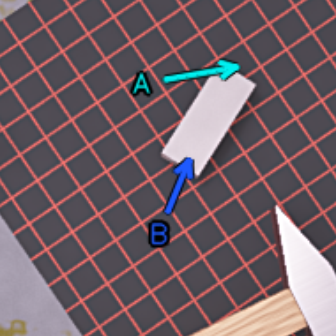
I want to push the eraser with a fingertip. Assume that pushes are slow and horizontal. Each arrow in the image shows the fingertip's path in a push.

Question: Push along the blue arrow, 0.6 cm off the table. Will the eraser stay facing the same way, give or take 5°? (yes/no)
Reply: yes
